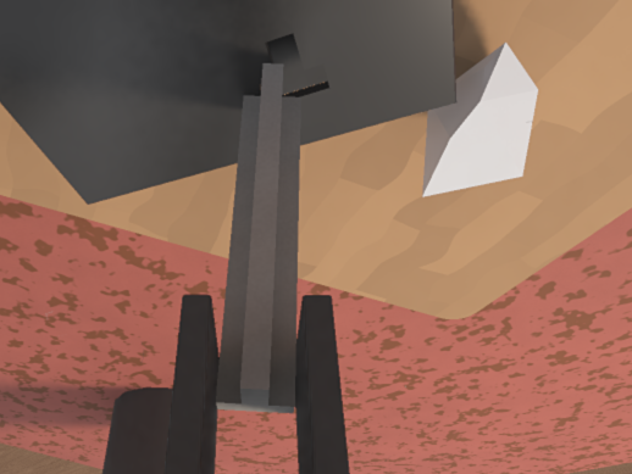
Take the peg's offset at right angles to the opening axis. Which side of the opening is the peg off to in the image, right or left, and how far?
Left, 3.8 mm

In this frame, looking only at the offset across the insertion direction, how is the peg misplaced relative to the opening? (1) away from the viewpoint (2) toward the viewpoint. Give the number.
1

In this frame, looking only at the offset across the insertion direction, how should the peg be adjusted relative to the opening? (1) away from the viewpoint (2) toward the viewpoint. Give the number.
2

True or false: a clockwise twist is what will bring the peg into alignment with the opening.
False

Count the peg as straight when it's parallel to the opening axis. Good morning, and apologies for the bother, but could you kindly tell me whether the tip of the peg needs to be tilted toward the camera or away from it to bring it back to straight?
Away

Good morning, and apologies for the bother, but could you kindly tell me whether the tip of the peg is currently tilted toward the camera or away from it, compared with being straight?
Toward

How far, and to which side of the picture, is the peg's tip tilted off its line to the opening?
4° to the right
